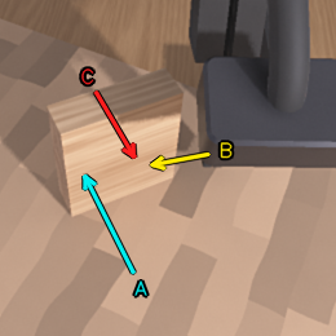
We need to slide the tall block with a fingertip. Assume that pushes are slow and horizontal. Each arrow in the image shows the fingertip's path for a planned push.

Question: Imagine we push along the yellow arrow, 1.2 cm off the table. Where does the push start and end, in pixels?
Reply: From (208, 154) to (152, 164)

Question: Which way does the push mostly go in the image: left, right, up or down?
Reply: left

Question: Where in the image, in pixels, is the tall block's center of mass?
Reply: (116, 145)

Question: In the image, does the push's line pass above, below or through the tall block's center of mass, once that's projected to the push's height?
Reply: Through it

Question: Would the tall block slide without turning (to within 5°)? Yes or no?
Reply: Yes
